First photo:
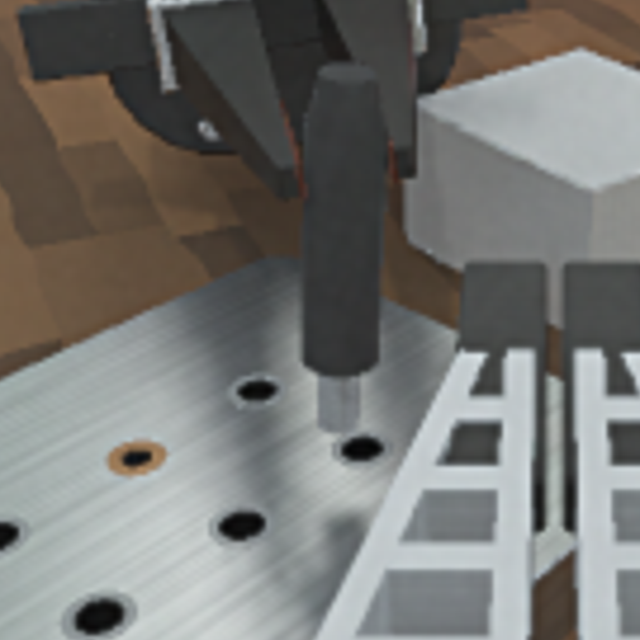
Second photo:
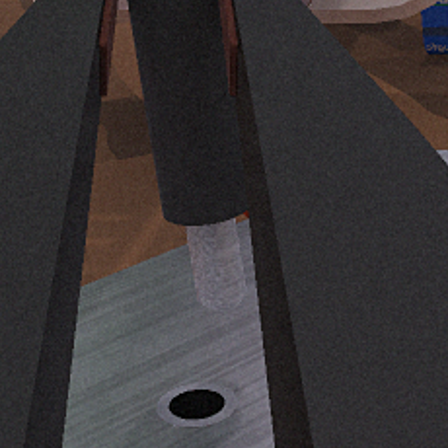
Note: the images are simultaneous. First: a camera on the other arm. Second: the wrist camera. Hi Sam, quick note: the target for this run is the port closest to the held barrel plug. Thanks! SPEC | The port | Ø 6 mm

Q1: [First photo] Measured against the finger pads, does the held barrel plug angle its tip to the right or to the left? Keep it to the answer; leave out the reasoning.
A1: Left

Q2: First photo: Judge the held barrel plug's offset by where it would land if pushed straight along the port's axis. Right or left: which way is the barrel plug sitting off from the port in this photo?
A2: left

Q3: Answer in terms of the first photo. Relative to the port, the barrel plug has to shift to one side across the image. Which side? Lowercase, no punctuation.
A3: right

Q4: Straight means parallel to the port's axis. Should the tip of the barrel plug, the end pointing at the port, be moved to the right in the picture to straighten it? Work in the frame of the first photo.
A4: Yes

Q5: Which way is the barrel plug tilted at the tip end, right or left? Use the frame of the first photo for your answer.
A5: Left

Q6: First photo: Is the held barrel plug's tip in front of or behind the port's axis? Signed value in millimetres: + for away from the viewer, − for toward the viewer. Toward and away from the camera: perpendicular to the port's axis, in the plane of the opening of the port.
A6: -6.1

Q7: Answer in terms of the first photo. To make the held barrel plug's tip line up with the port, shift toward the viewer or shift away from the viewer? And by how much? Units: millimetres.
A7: Away, 6.1 mm
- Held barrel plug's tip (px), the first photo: x=337, y=427
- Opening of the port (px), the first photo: x=362, y=449
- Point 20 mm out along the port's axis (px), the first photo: x=358, y=327
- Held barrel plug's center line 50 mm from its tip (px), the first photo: x=347, y=72
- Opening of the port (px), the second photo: x=196, y=404
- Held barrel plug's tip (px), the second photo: x=223, y=301
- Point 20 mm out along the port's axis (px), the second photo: x=177, y=223
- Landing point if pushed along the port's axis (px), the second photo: x=230, y=373
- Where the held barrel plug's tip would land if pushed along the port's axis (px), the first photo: x=339, y=477
